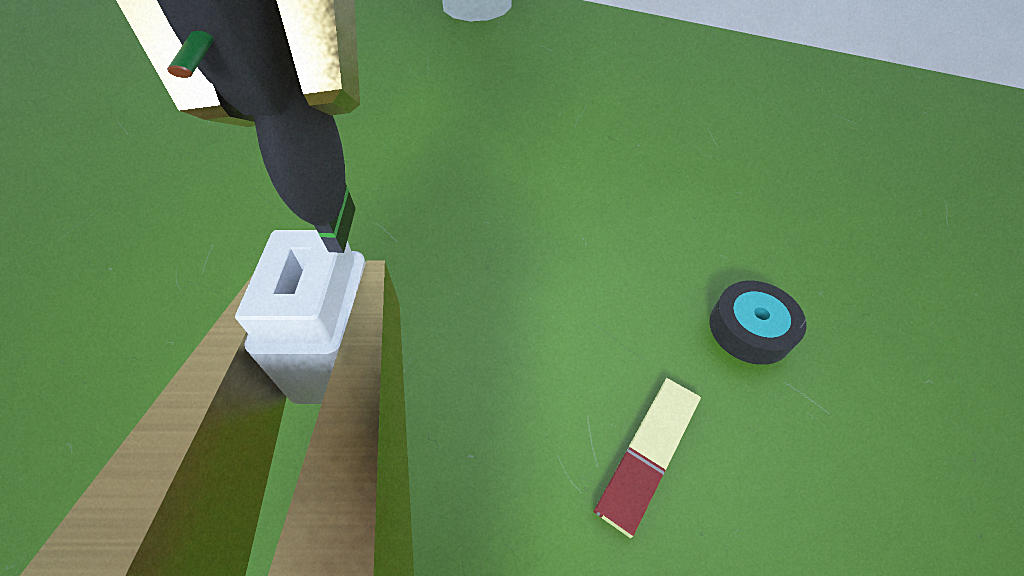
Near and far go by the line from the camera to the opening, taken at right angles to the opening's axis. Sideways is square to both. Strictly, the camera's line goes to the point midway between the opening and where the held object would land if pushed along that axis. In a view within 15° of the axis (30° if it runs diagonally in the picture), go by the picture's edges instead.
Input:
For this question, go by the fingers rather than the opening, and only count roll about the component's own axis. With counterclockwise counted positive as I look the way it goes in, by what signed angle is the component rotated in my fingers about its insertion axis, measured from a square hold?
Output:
-15°
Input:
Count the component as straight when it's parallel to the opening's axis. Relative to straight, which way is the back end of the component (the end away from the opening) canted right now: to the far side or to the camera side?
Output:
Camera side
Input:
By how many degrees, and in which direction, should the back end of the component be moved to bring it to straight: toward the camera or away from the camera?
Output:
7°, away from the camera
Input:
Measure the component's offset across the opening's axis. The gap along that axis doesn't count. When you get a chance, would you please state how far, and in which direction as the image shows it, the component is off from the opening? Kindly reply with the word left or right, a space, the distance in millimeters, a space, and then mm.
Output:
right 8.2 mm
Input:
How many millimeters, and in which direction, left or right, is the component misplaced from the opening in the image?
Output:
8.2 mm, right
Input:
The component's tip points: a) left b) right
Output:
b
